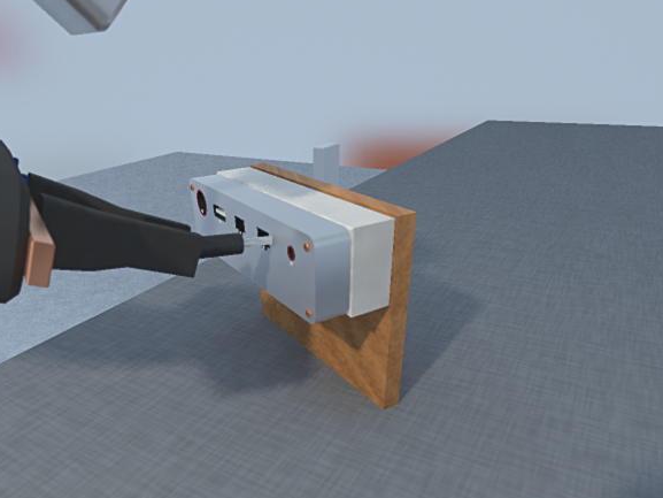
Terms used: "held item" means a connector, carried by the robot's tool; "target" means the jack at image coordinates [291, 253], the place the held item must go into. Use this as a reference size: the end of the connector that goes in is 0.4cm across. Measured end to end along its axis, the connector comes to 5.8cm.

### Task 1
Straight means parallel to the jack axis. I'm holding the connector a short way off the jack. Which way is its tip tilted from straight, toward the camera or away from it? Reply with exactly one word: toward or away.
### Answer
away
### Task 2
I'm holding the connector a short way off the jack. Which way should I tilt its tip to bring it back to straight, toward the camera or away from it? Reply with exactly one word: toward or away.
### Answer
toward
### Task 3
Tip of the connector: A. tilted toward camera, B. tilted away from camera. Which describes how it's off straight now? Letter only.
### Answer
B
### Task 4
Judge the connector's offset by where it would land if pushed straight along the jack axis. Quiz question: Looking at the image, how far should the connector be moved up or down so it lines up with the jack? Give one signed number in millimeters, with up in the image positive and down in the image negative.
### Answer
-8.1 mm
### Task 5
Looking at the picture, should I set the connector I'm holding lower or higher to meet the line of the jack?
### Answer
lower
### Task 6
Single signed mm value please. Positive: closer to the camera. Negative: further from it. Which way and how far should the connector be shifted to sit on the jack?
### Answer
16.4
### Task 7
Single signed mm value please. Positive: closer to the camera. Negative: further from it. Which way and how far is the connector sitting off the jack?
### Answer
-16.4
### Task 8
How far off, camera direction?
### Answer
16.4 mm too far from the camera.
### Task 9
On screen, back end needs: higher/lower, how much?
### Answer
Lower, 5°
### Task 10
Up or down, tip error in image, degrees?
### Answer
Down 5°
